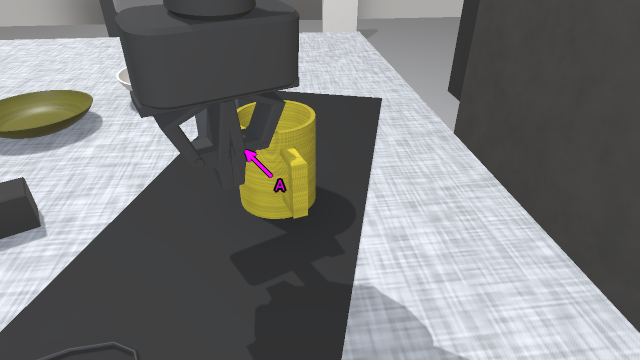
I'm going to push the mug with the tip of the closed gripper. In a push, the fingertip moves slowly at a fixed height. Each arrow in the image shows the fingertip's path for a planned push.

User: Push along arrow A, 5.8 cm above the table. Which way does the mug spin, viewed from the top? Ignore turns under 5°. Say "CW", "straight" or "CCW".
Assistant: CW
